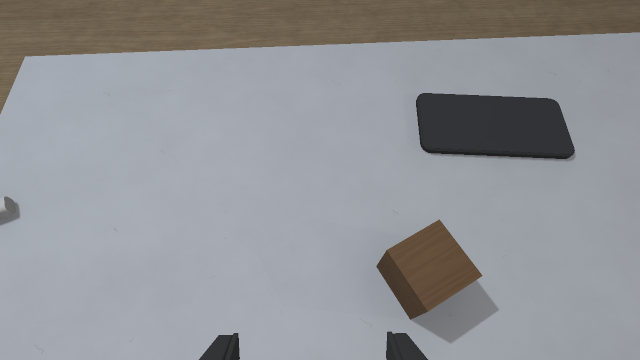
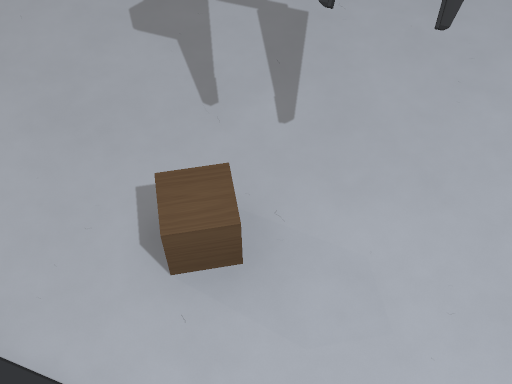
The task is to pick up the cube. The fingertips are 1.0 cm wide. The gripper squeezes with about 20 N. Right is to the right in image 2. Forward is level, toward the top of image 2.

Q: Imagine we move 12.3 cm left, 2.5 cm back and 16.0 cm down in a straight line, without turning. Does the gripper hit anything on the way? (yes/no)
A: yes
